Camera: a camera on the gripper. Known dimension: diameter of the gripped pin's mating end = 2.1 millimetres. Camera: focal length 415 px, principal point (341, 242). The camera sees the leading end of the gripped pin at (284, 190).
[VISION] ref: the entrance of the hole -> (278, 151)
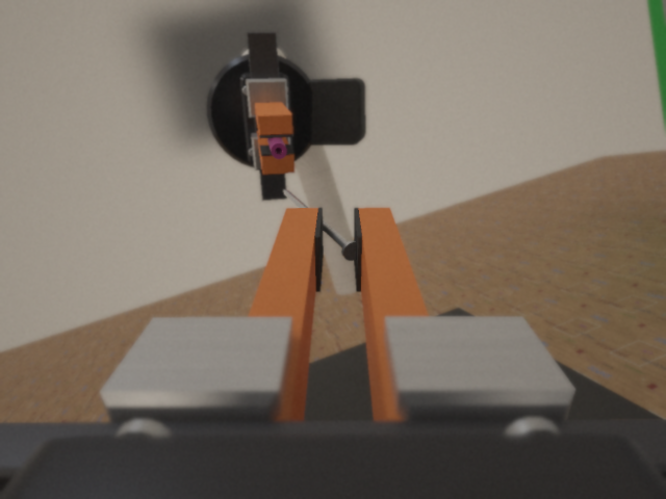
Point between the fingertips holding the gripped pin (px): (338, 232)
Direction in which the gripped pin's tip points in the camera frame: [-0.41, -0.37, 0.83]

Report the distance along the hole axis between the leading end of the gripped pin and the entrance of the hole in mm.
Hard to tell when looking along the axis: about 21 to 39 mm. A side view would help.
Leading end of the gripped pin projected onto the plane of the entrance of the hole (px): (277, 168)

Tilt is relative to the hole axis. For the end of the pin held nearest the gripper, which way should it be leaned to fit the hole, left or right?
left

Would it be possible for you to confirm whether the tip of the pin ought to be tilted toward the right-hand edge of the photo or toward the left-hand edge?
It ought to be tilted toward the right-hand edge.

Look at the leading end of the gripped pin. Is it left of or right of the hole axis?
Left

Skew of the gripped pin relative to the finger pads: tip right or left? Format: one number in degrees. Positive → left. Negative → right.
24

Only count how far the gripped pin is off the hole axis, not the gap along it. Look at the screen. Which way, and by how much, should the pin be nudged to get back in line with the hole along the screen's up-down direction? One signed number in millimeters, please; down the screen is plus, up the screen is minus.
-7.0 mm

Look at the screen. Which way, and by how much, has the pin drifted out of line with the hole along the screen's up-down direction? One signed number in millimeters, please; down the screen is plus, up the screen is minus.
+7.0 mm
